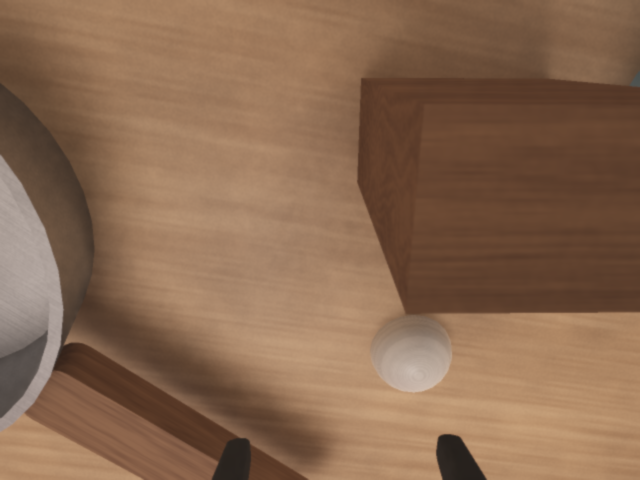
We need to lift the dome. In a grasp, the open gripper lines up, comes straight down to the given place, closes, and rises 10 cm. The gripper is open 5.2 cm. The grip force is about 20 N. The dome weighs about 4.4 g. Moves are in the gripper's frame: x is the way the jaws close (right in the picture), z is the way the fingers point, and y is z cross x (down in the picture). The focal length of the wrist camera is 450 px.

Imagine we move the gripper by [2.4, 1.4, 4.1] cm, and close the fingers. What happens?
It slips out as the fingers close.

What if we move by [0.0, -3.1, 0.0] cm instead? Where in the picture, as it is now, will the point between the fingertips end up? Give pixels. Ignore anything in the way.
[345, 355]

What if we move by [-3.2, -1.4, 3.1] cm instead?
[239, 341]
